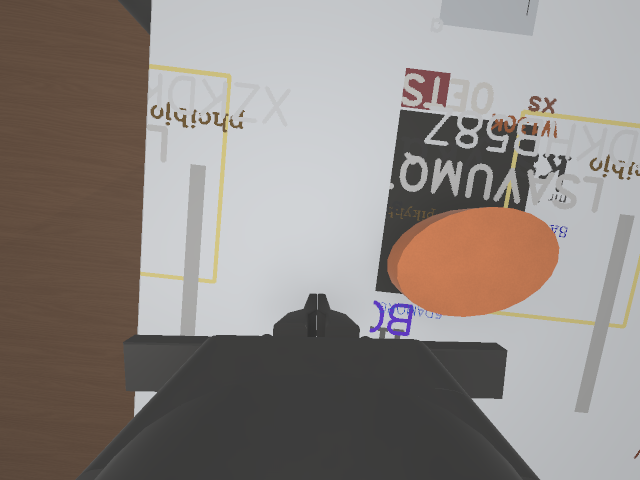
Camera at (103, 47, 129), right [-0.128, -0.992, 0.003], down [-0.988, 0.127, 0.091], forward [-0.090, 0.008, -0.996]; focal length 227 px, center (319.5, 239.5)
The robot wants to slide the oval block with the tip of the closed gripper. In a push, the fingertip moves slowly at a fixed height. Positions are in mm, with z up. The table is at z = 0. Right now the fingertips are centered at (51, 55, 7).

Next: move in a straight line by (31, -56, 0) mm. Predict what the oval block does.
It slides, and turns clockwise by about 15° (seen from above).

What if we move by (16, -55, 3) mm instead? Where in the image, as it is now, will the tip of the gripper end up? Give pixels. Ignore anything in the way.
(415, 274)
